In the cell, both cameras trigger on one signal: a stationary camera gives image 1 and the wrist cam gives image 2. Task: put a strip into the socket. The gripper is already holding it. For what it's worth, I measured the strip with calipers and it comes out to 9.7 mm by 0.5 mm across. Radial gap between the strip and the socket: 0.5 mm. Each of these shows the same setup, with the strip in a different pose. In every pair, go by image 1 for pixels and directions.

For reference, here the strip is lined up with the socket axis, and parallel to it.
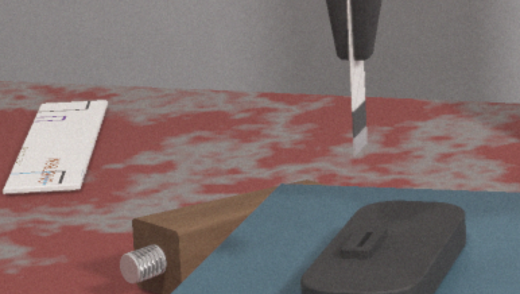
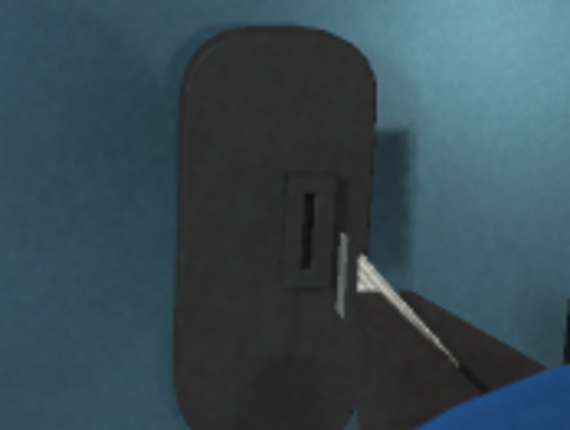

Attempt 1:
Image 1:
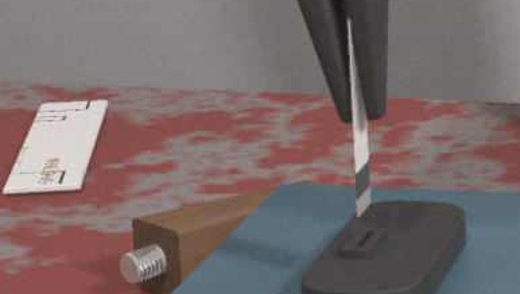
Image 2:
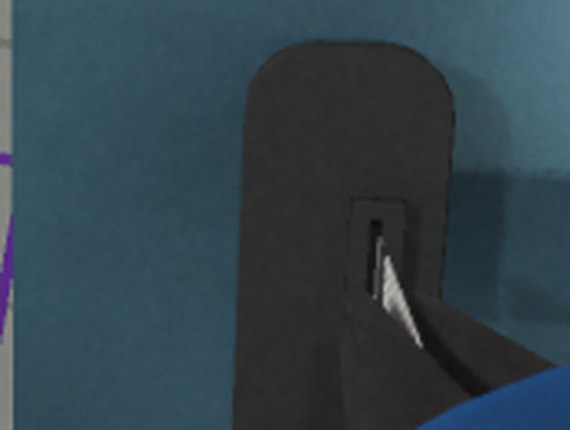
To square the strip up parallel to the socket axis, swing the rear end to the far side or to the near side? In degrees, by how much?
0 degrees

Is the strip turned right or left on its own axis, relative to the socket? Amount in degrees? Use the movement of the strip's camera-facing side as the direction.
0 degrees

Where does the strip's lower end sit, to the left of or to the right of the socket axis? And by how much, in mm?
0 mm

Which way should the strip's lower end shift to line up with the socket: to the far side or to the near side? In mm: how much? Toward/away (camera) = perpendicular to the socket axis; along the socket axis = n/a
0 mm
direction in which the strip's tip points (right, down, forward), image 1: [0.03, 0.98, 0.21]

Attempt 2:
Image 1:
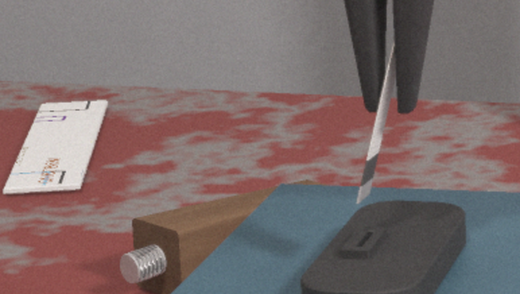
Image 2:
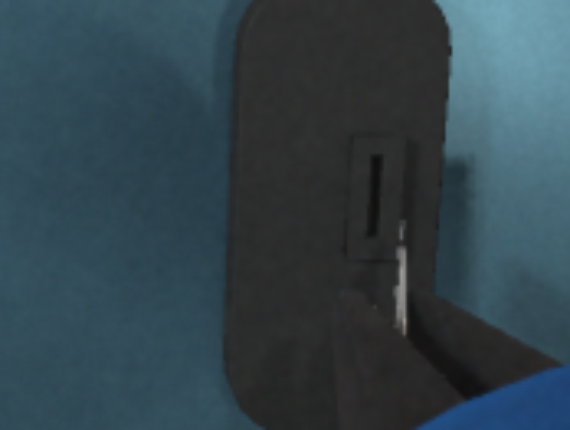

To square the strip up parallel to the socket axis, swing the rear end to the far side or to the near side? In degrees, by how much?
near side, 2 degrees

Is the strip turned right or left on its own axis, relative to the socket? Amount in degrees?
0 degrees

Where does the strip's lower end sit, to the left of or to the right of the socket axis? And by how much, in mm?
0 mm

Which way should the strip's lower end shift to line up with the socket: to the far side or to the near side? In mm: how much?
near side, 6 mm
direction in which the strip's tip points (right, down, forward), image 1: [-0.23, 0.96, 0.15]

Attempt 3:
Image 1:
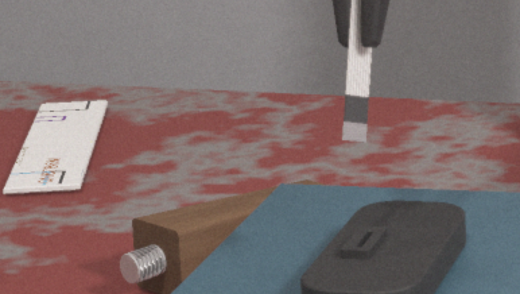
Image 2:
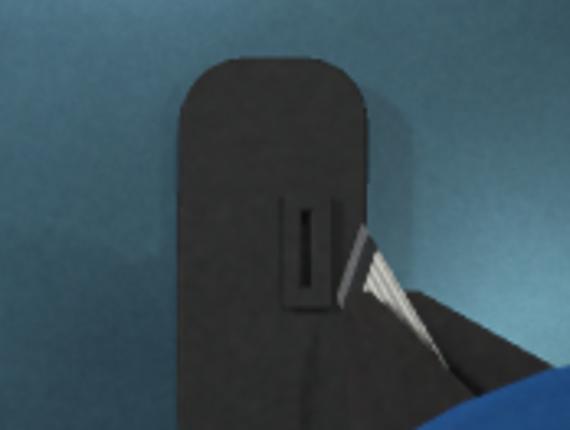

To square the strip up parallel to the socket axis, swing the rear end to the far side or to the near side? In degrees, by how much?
near side, 18 degrees

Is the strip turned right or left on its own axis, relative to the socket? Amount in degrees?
left, 14 degrees

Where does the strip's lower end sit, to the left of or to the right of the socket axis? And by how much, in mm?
left, 1 mm

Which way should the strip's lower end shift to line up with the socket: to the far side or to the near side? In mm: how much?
near side, 2 mm
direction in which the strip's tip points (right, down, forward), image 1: [-0.05, 0.99, -0.11]

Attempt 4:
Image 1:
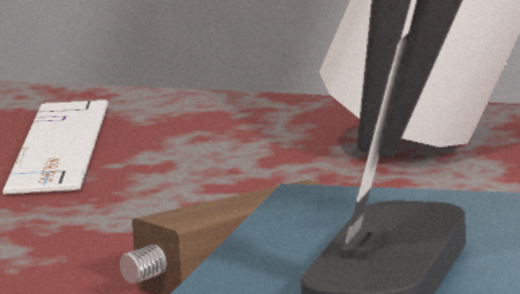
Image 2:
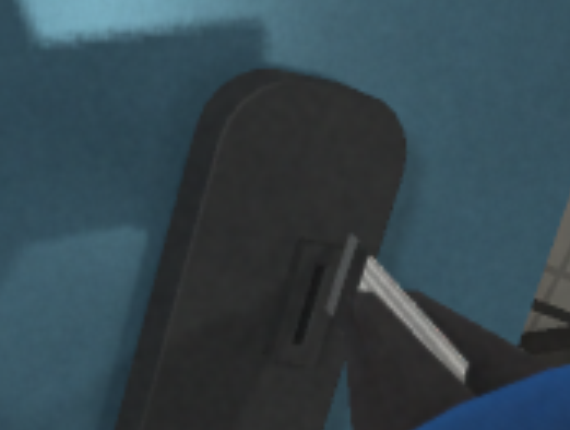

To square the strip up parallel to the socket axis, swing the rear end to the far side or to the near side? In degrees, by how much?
far side, 6 degrees

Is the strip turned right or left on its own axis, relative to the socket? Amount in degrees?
left, 1 degree

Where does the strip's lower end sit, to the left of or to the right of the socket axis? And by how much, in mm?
left, 2 mm

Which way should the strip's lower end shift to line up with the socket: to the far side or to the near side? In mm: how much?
far side, 5 mm
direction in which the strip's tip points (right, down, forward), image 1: [-0.26, 0.93, 0.26]
